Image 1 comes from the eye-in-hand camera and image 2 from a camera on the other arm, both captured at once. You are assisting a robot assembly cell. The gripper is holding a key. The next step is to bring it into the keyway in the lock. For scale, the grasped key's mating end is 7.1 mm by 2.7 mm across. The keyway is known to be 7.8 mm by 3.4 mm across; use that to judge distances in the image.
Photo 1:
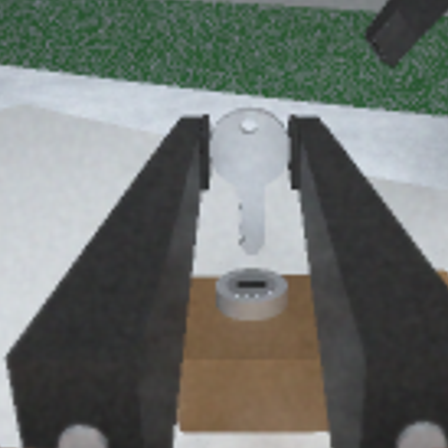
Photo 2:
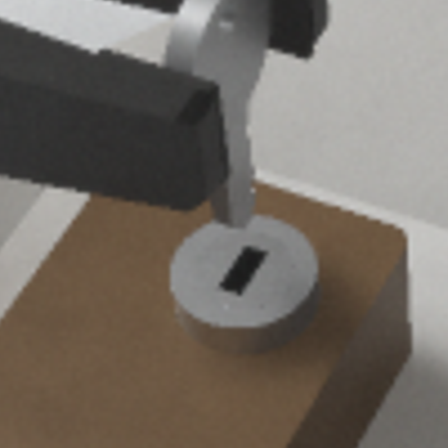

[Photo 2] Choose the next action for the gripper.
It's lined up and straight, so push it straight in.
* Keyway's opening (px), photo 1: (251, 284)
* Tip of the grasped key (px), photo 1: (251, 252)
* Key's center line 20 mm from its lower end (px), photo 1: (250, 181)
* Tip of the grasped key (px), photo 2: (238, 221)
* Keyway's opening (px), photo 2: (243, 270)
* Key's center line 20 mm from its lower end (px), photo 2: (224, 108)
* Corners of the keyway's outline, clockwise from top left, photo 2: (245, 245), (269, 252), (241, 295), (217, 287)
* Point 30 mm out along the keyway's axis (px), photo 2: (221, 105)
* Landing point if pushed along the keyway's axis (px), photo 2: (244, 270)
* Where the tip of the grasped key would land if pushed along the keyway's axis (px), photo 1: (251, 284)
